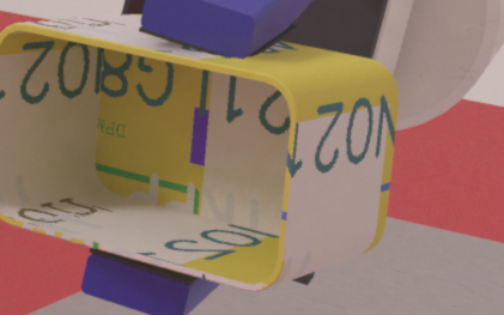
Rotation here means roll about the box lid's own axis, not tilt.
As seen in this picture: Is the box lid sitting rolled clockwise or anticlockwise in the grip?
Anticlockwise
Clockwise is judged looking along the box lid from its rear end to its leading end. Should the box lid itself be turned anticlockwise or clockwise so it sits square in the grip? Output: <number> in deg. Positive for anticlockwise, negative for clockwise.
11
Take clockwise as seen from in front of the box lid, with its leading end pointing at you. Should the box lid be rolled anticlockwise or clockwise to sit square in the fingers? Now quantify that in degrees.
11° clockwise
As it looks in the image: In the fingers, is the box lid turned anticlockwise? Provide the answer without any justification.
Yes
